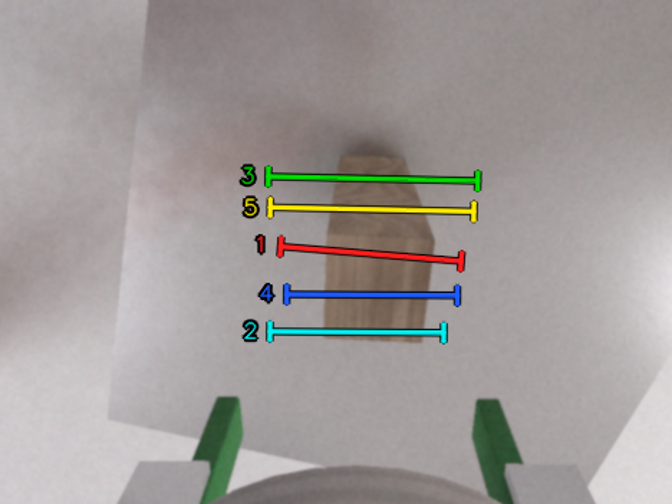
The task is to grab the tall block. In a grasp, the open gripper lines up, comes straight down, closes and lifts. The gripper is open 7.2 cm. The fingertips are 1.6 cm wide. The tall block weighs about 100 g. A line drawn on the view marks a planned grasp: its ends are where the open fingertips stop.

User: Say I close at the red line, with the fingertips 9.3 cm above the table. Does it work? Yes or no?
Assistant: Yes
